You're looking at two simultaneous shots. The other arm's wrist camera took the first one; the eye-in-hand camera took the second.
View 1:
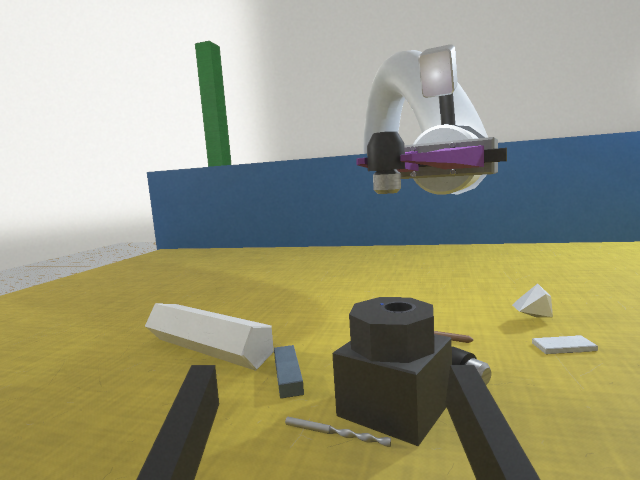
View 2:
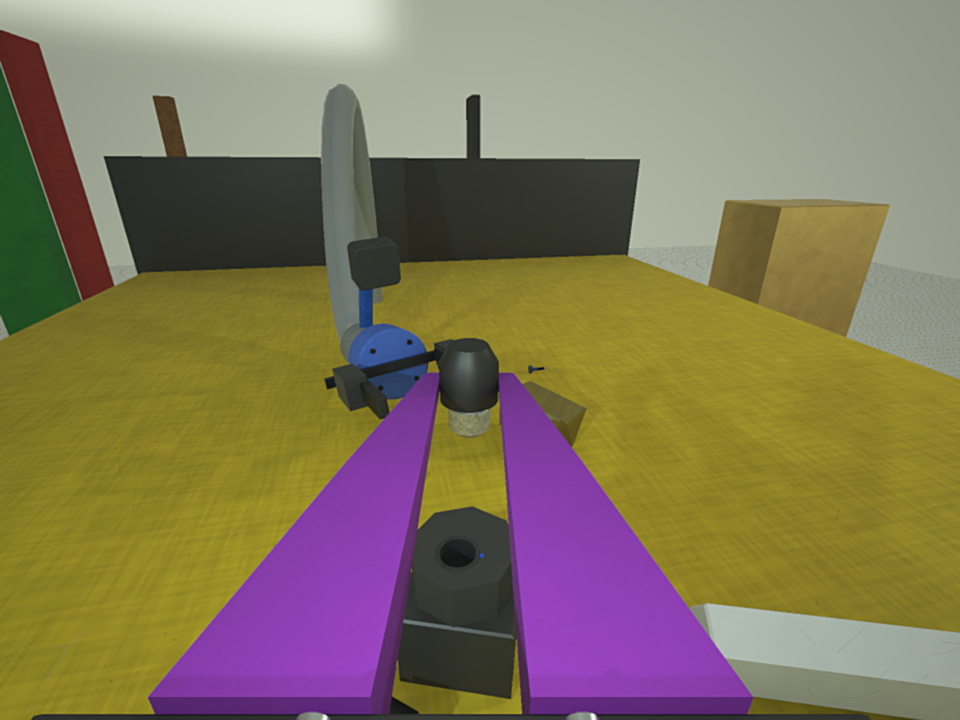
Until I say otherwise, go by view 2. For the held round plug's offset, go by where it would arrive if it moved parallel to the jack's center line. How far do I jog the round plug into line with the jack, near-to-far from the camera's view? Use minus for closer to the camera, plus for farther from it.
+6.0 mm

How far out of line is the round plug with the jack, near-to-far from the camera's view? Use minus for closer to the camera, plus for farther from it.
-6.0 mm

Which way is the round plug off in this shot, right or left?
It's off to the right.

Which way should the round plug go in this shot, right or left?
It should go left.

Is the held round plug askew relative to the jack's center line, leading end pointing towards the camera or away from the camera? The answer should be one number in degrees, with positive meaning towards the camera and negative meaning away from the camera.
0
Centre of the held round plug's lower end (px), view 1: (387, 193)
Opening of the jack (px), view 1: (398, 306)
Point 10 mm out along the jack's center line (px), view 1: (397, 291)
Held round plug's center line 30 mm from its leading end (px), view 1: (385, 143)
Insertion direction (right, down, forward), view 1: [0.07, 0.99, 0.16]
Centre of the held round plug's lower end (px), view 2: (469, 429)
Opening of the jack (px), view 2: (457, 552)
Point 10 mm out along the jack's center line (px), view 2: (457, 536)
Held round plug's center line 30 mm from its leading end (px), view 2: (468, 360)
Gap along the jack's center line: 70.2 mm
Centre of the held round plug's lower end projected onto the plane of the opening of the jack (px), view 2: (470, 562)
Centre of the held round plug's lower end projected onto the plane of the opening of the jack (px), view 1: (391, 303)

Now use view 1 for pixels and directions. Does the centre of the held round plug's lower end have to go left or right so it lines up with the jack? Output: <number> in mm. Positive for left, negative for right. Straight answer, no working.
-3.8
